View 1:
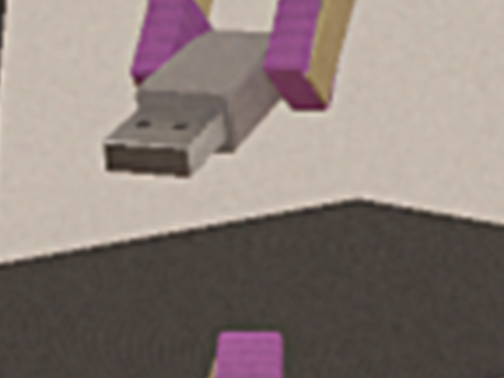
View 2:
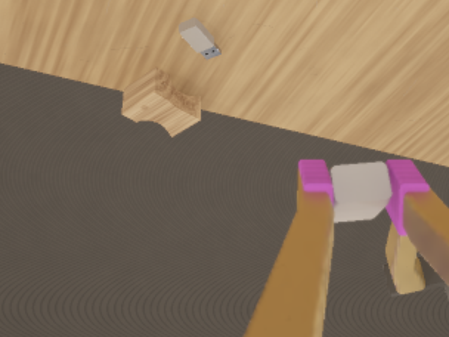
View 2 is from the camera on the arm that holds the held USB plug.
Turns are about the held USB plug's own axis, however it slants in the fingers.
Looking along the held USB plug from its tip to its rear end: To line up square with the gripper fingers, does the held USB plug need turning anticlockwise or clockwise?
anticlockwise
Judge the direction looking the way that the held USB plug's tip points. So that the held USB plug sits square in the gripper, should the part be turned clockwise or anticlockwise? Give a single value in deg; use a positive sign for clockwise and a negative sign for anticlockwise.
5
